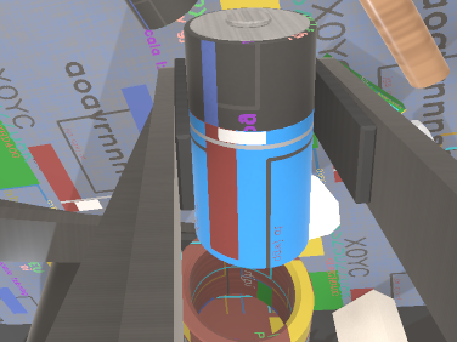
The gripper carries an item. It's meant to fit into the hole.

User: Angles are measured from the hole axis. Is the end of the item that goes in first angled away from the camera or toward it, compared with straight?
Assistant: toward
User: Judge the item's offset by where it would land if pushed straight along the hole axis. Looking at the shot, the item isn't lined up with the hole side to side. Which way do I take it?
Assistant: Left
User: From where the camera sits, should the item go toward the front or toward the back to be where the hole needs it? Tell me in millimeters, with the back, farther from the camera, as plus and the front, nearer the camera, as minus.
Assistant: -0.7 mm
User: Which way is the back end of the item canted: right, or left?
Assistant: It's canted left.
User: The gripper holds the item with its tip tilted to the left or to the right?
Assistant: The tip is tilted to the right.
